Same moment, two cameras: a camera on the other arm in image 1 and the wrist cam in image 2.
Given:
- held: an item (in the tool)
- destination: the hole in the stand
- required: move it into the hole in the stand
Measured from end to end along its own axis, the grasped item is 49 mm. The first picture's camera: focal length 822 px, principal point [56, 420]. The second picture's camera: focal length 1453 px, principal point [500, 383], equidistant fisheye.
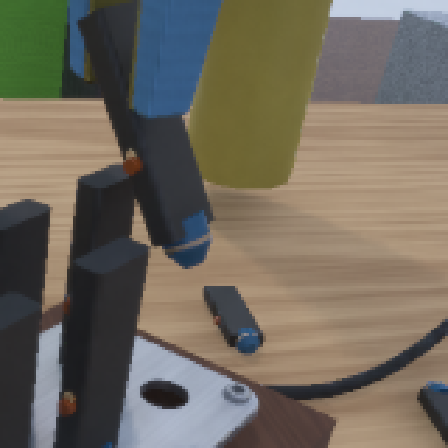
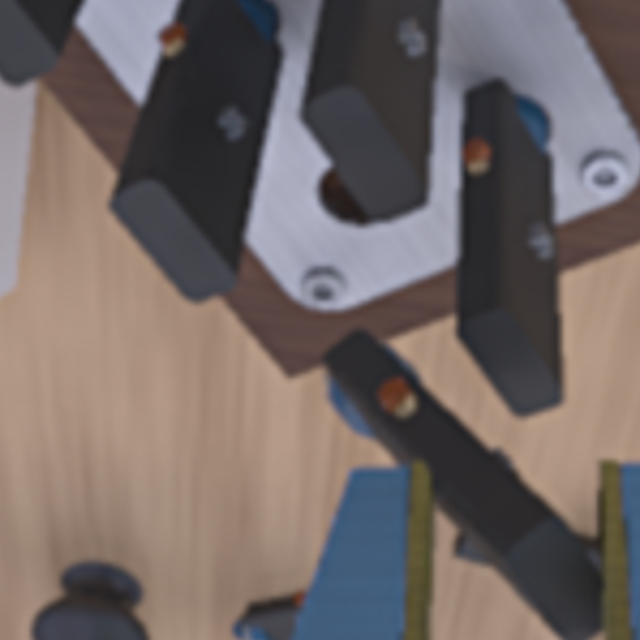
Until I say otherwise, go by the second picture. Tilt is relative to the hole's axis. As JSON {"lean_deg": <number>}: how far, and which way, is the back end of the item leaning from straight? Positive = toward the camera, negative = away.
{"lean_deg": 21}
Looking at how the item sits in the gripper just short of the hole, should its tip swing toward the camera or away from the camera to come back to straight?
Its tip should swing 21° toward the camera.
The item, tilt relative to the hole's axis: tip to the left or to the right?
left
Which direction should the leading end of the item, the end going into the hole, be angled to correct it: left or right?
right
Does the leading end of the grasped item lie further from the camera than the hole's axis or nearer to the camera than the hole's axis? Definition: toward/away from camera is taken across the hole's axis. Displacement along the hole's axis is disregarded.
further
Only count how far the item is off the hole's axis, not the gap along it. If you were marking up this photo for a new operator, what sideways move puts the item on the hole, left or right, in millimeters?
Left, 1.3 mm
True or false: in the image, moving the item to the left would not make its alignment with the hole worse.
True
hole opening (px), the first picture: [164, 393]
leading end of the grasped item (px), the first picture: [194, 264]
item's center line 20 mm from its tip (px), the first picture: [162, 165]
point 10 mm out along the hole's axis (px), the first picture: [172, 355]
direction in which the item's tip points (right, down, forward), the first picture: [0.35, 0.89, 0.28]
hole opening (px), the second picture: [358, 193]
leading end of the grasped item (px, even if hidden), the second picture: [350, 365]
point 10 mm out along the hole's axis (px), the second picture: [353, 242]
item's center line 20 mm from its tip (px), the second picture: [425, 442]
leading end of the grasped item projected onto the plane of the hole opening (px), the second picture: [368, 203]
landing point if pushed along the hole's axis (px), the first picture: [168, 389]
